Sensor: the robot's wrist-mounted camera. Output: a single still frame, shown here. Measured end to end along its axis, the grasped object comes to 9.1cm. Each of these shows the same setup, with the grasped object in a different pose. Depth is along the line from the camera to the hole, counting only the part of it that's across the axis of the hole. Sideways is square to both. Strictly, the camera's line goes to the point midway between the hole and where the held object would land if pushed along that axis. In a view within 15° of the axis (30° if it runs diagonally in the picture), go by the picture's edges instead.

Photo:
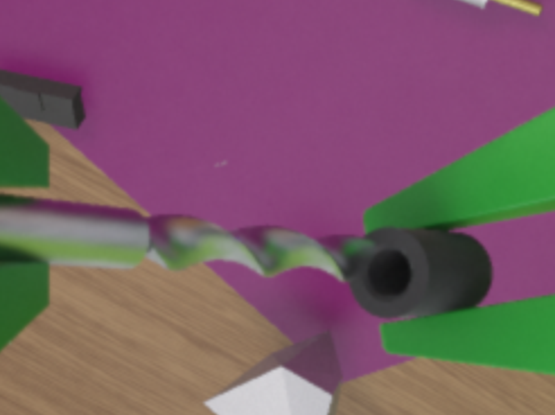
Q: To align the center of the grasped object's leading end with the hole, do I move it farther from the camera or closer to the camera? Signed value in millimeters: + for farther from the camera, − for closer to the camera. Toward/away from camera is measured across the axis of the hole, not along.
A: -4
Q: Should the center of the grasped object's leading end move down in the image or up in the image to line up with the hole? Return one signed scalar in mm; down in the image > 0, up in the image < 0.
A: 2
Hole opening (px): (387, 272)

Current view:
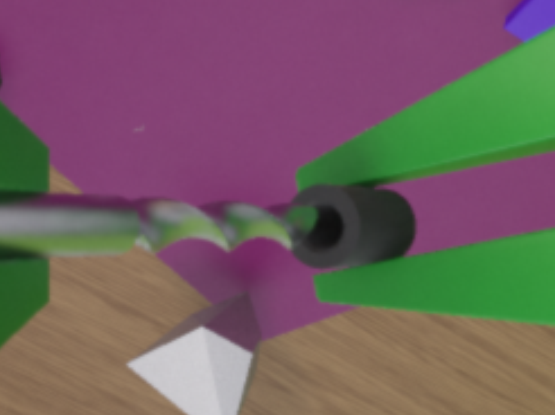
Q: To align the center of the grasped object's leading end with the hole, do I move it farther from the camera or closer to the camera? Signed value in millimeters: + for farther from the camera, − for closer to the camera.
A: 0
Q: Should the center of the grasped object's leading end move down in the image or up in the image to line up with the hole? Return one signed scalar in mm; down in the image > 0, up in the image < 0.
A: 0
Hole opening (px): (321, 226)

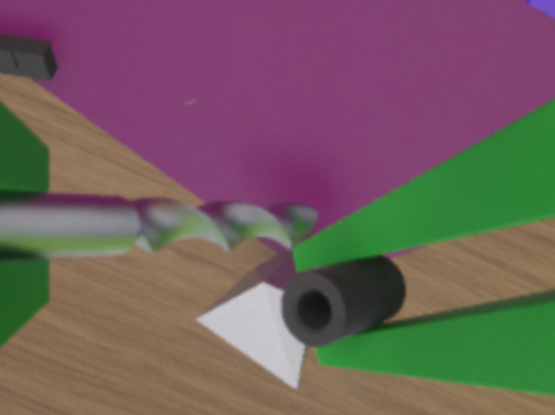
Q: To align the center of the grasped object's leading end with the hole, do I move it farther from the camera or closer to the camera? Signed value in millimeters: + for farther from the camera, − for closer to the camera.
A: 19
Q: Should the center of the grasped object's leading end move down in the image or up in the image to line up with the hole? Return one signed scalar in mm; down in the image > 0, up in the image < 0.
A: 15
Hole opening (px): (312, 310)

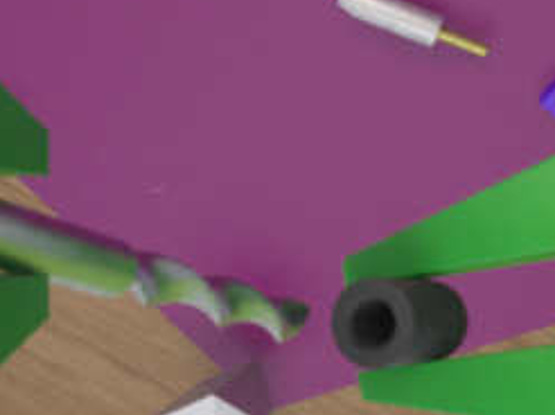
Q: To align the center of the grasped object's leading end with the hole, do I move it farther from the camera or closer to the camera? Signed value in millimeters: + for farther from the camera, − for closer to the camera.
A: -14
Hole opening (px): (371, 322)

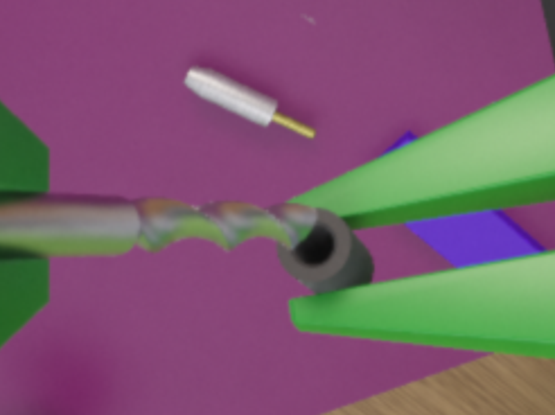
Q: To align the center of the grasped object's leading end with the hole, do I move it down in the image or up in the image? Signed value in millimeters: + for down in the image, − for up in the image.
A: -4
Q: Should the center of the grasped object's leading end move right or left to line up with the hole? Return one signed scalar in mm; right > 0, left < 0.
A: -5
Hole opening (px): (313, 244)

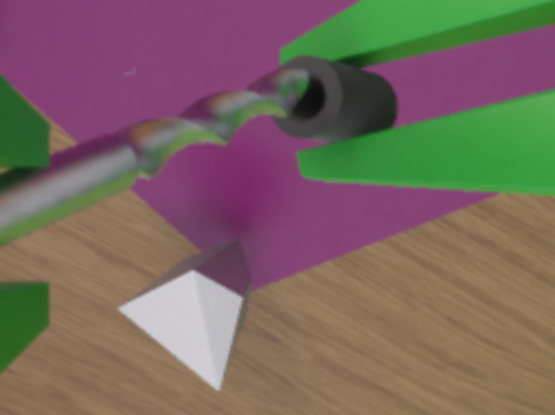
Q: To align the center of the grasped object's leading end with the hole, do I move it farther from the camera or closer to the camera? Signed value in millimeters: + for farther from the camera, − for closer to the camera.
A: 5
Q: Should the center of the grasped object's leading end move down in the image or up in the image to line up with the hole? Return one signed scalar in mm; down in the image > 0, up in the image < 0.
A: 1
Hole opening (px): (304, 96)

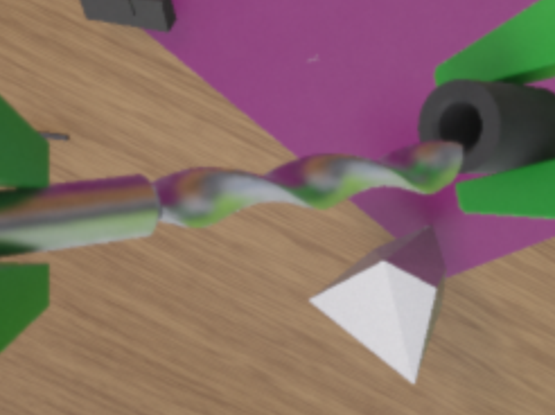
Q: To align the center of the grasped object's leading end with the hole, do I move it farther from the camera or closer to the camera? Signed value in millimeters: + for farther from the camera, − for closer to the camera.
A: 4
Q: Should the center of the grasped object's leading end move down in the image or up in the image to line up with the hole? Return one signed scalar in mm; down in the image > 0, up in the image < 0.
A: -6
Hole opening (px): (458, 126)

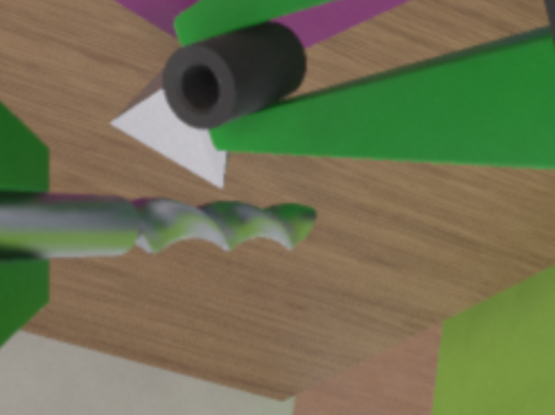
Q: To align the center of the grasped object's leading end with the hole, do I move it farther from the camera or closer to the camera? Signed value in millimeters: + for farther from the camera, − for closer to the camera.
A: 7
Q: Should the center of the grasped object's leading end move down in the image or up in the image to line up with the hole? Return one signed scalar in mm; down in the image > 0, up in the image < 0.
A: -28
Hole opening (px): (198, 87)
